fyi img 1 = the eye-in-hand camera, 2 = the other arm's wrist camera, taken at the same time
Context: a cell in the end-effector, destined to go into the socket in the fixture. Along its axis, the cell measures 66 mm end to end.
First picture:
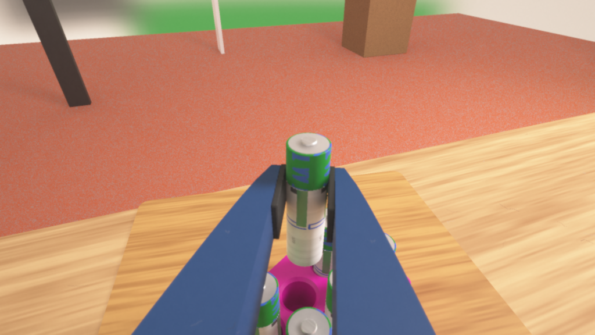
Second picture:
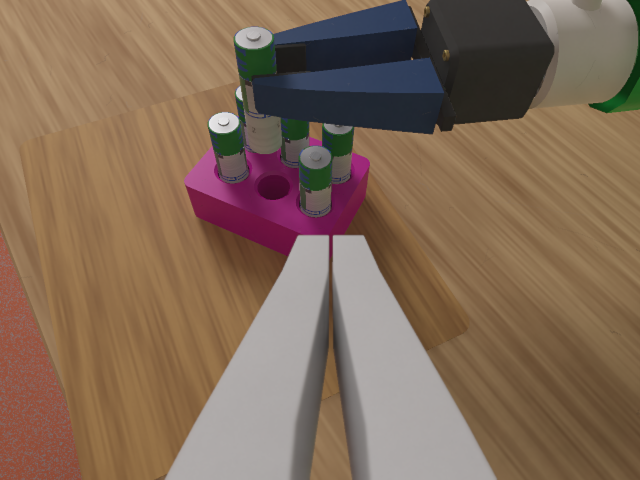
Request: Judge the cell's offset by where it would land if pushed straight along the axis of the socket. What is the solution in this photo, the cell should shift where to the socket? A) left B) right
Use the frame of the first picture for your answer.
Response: A
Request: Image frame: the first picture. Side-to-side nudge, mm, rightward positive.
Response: -2.6 mm
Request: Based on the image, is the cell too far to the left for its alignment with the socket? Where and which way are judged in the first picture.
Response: No
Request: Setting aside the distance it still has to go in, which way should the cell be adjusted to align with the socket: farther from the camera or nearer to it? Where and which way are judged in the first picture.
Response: Nearer
